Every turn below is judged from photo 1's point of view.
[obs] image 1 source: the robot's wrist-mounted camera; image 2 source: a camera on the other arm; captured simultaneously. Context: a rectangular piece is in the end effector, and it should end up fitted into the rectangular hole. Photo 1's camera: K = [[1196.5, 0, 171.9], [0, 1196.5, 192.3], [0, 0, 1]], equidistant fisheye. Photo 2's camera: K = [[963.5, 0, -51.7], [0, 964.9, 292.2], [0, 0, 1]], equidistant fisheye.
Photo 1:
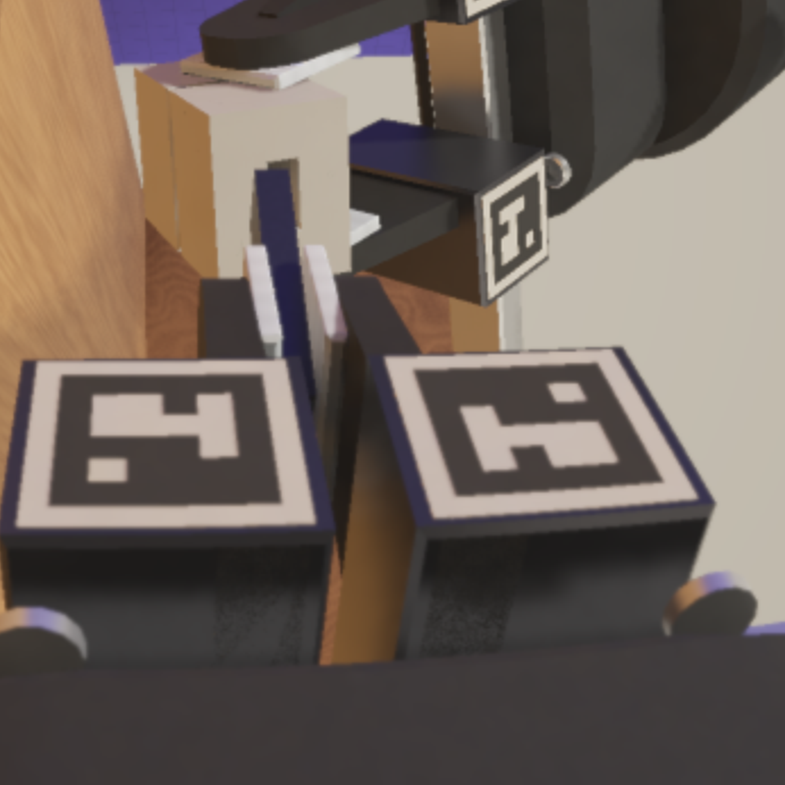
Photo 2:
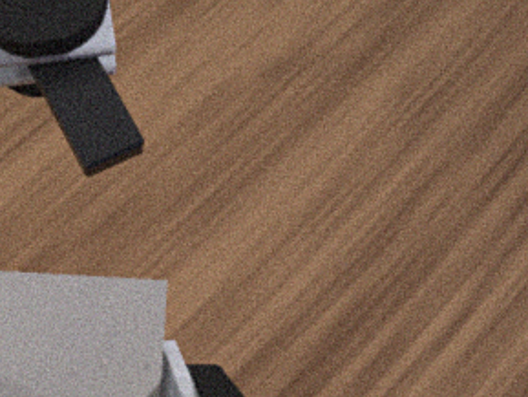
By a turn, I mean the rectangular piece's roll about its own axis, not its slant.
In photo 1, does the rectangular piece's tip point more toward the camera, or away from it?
Away
